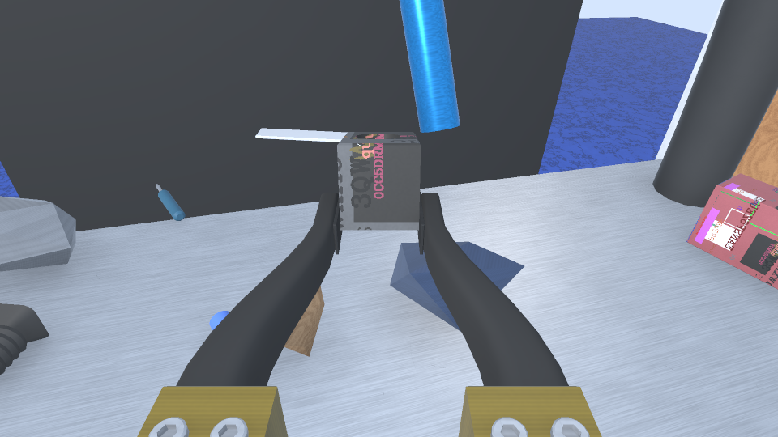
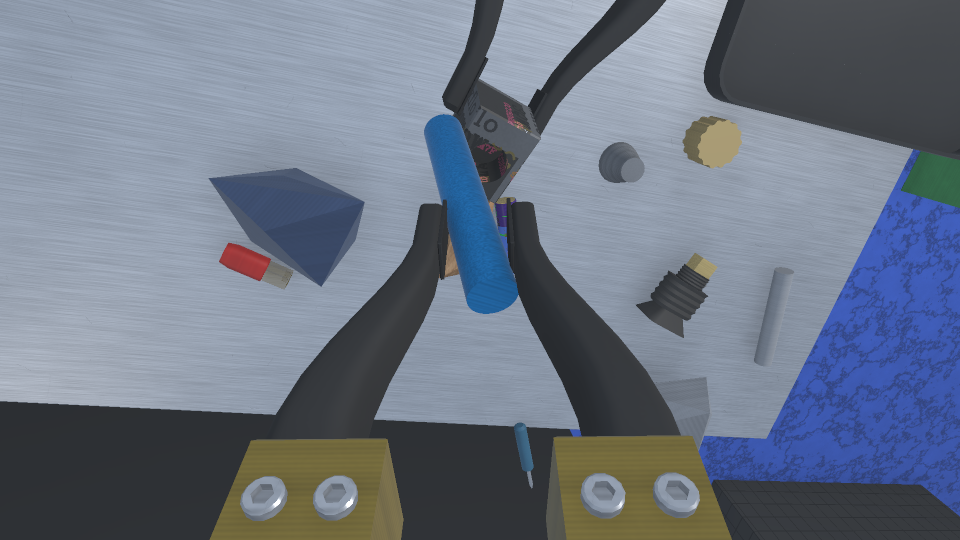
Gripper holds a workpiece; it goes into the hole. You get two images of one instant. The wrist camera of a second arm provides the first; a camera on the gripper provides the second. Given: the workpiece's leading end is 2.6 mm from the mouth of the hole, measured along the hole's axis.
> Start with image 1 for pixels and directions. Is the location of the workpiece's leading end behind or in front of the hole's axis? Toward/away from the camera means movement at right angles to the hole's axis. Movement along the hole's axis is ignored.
In front

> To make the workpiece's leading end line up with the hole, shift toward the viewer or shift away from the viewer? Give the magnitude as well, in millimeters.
Away, 3.1 mm

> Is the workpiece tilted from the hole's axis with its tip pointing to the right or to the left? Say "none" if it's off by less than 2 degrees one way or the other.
Right

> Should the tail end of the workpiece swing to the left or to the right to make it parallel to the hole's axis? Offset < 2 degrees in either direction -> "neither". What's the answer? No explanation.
Right

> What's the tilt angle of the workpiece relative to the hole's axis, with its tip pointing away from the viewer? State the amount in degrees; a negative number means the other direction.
-1
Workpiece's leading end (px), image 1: [440, 128]
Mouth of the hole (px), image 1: [378, 136]
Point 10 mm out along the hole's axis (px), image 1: [377, 100]
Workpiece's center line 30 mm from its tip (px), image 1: [423, 14]
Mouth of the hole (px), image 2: [486, 163]
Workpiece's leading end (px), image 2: [443, 131]
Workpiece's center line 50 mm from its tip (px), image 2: [478, 248]
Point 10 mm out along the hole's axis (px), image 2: [489, 180]
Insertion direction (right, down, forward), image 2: [-0.07, -0.63, 0.77]
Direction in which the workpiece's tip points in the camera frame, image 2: [-0.21, -0.71, 0.68]
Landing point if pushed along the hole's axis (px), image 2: [443, 127]
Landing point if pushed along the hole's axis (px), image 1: [439, 137]

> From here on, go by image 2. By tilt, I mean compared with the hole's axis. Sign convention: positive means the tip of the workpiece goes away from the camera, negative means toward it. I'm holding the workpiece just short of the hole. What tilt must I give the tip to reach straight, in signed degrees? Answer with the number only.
7

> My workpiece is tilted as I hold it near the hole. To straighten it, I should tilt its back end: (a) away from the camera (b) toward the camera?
b
